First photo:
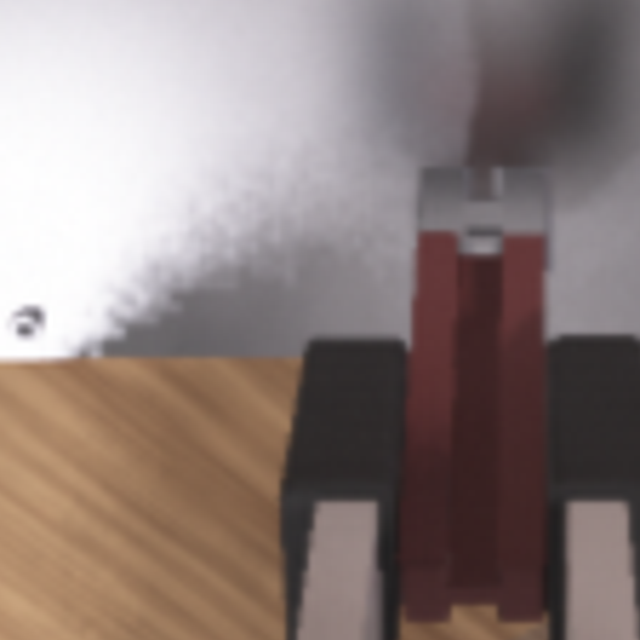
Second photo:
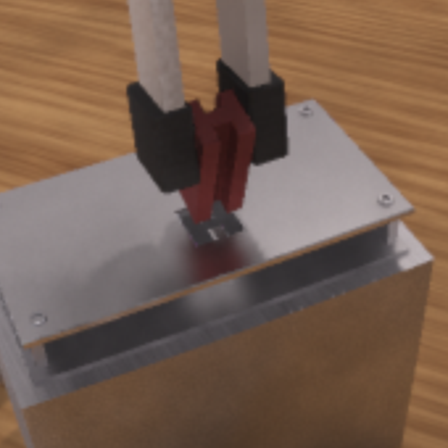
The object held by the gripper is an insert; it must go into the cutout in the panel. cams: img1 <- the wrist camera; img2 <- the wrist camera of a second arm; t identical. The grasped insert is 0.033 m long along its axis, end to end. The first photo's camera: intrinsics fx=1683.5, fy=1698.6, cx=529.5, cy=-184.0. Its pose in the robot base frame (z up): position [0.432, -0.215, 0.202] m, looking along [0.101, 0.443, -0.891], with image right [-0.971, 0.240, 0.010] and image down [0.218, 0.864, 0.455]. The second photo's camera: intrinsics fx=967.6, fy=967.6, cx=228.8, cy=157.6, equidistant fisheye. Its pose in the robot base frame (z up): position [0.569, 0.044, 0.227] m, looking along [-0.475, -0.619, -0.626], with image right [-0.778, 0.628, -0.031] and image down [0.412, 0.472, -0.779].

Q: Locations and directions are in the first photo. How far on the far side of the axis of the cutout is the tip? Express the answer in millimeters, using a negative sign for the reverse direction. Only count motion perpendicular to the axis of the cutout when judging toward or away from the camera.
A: -1
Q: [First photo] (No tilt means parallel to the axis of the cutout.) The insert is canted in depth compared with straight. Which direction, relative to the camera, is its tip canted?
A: Toward the camera
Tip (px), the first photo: [481, 263]
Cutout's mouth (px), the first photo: [483, 222]
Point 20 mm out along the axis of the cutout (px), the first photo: [479, 364]
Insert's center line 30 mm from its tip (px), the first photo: [474, 566]
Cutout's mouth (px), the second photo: [211, 220]
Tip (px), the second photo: [208, 196]
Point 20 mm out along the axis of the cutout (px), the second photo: [207, 157]
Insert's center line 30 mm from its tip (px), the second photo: [217, 122]
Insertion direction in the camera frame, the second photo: [0.03, 0.78, 0.63]
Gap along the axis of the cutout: 7 mm
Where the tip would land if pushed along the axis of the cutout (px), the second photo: [209, 218]
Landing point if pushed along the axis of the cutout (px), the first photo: [482, 216]
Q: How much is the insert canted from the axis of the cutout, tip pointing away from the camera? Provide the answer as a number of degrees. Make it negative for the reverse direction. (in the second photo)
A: +16.1
